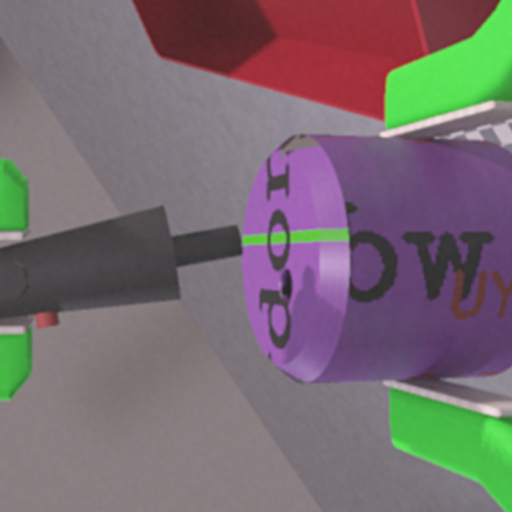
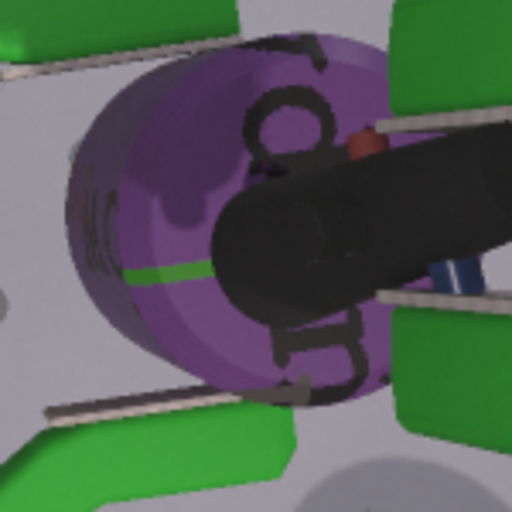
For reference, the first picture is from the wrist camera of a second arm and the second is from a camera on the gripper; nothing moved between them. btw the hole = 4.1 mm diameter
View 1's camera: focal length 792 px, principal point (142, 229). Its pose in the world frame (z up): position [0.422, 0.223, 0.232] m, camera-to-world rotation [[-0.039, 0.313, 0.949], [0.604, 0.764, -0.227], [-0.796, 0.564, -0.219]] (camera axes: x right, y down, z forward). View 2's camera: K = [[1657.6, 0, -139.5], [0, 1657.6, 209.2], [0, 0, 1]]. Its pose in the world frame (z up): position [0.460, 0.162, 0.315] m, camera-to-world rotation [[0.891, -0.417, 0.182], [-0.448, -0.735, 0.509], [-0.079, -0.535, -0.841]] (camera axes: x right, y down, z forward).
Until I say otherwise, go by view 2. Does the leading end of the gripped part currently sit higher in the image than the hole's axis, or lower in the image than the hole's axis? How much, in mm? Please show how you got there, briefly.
Tip at (235, 269), hole at (268, 187)
Gap along the axis ≈ 7.7 mm
Pushed straight in, it lands at (209, 262)
Its miss has a component of 82.9 px down in the image
Scale that way ≈ 12.42 px/mm
Offset = 82.9 / 12.42 = 6.7 mm
Final answer: Lower, 6.7 mm
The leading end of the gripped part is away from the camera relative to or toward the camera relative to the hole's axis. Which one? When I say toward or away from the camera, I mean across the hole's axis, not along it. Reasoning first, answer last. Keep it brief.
View 2: tip at (235, 269), hole at (268, 187)
View 1: tip at (239, 239), hole at (285, 285)
Let g be the gap along the axis, d the offset away from view 2's camera, and s the offset downward in view 2
s ≈ 6.7 mm
In view 2 it looks -2.0 mm out along the axis: 0.29 g + 0.95 d - 0.08 s = -2.0
In view 1 it looks 5.0 mm out along the axis: 0.93 g + 0.35 d - 0.12 s = 5.0
Solving: g = 7.7 mm, d = -3.9 mm
Final answer: Toward
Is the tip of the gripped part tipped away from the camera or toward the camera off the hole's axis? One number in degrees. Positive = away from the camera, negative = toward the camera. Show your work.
Tip at (235, 269)
30 mm back along its center line: (450, 198)
If it were straight, that would be at (378, 303)
The difference has a component of 62.7 px away from the camera
At about 16.88 px/mm, that's 62.7 / 16.88 = 3.7 mm
Its tail end leans asin(3.7 / 30) = 7° that way, so its tip points toward the camera
Final answer: -7
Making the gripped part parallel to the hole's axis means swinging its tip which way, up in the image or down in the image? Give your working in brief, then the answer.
Tip at (235, 269)
30 mm back along its center line: (450, 198)
If it were straight, that would be at (378, 303)
The difference has a component of 114.4 px up in the image
At about 17.21 px/mm, that's 114.4 / 17.21 = 6.6 mm
Its tail end leans asin(6.6 / 30) = 13° that way, so its tip points down in the image
Final answer: Up
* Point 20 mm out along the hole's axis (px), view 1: (122, 286)
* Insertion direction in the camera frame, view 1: [0.98, 0.01, 0.20]
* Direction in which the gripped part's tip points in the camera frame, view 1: [0.98, -0.18, 0.02]
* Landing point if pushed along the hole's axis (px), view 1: (303, 240)
